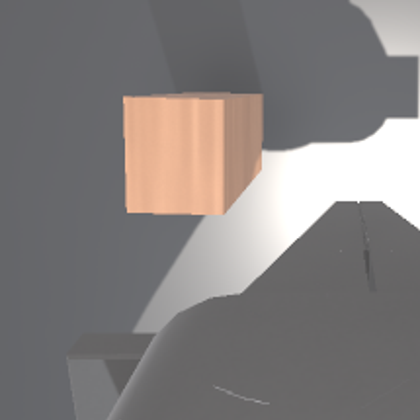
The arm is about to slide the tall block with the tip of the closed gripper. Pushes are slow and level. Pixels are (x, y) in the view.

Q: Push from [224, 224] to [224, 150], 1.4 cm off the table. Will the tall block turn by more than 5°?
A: No.
